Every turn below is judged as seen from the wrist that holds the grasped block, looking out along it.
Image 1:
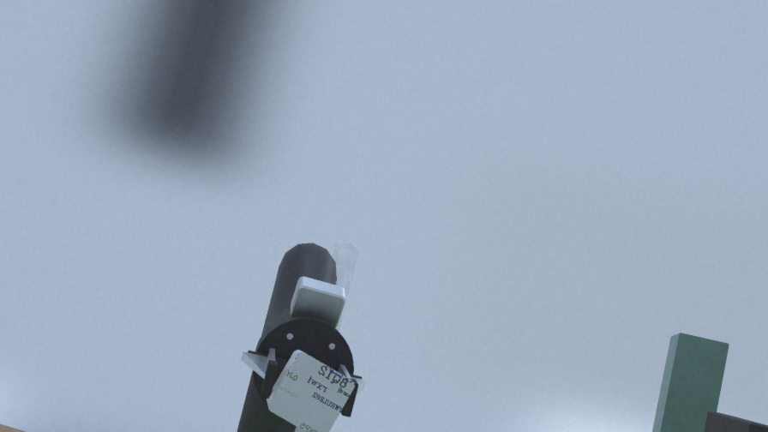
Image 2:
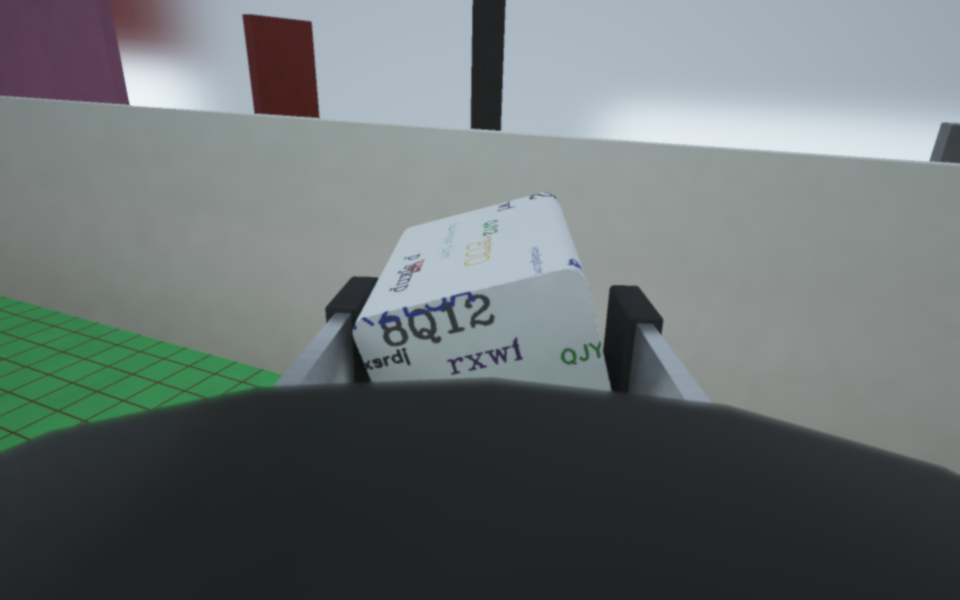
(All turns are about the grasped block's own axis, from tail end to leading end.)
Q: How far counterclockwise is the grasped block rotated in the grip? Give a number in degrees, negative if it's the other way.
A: 17

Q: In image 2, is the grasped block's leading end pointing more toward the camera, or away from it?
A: Away

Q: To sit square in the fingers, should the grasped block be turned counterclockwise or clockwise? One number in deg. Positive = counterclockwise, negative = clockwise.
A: -17
